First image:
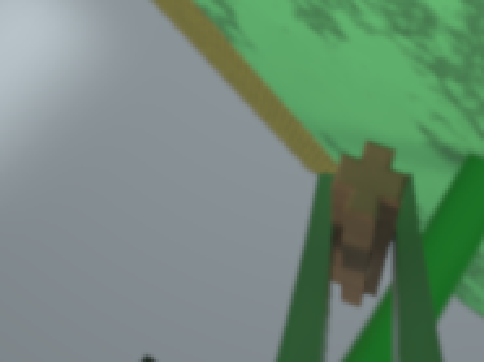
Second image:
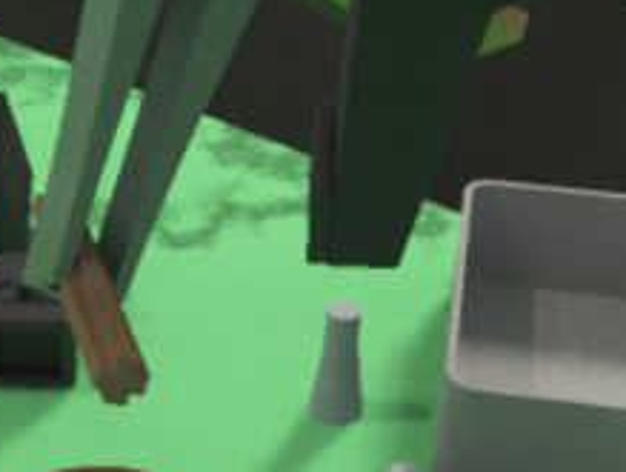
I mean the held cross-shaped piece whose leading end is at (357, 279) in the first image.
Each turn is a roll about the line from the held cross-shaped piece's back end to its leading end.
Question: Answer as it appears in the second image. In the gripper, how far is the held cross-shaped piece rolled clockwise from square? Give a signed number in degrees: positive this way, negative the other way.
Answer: -16.2
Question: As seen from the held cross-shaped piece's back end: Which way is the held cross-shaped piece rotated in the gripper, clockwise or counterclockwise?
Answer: Clockwise
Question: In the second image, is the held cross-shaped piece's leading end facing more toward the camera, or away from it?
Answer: Toward
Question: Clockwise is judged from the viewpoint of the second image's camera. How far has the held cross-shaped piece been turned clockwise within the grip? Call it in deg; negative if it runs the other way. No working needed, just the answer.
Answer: -16.2
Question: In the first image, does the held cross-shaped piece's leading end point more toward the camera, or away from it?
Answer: Away
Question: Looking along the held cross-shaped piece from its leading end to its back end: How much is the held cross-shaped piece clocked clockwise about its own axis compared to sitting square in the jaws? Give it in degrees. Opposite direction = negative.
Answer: -16.2
